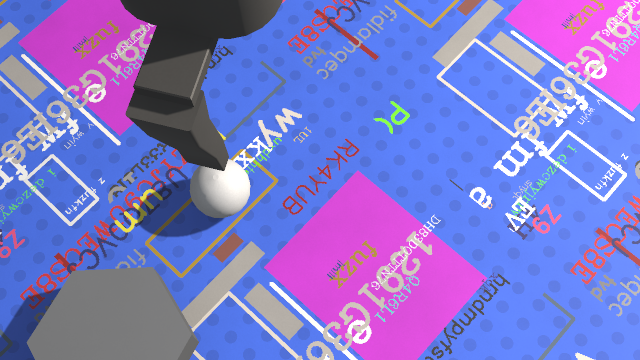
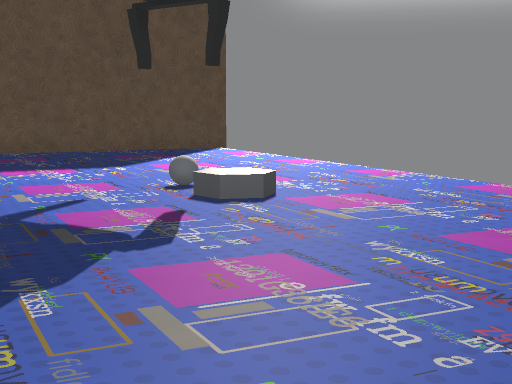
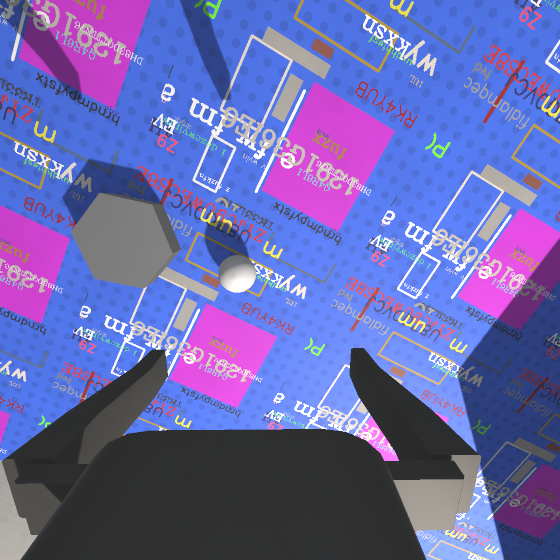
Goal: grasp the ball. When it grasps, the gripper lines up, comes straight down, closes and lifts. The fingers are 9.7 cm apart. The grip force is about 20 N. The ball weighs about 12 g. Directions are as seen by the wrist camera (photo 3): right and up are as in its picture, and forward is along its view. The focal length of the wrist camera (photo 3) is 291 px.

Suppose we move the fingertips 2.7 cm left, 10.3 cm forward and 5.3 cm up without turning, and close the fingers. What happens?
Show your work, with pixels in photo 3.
Open fingertips: [181, 269] and [291, 269]
Their height above the table: 1.8 cm
Way in: clear.
The fingers overlap it by 1.5 cm from their tips.
Width at the pads: 3.2 cm
Once gripped, the pads press on it about 10° from head-on.
Weight: about 12 g
Center of mass: [237, 273], 0.4 cm horizontally from the middle of where it's gripped
The pads can hold that.
Answer: It's held firmly, and lifts cleanly.

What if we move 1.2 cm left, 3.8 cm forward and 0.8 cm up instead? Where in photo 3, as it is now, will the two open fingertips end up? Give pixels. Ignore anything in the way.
[170, 334] and [317, 334]

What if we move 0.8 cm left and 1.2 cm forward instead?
[161, 357] and [331, 356]
